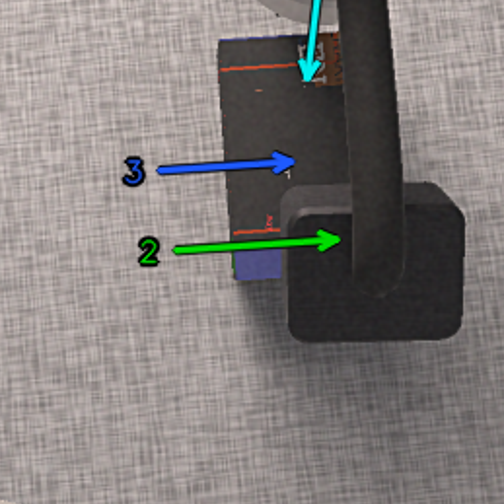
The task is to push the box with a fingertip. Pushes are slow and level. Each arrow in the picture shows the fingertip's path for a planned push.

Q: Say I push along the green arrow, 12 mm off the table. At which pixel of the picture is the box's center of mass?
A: [303, 156]

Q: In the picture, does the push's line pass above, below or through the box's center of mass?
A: Below it

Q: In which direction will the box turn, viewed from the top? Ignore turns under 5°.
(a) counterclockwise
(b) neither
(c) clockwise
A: a
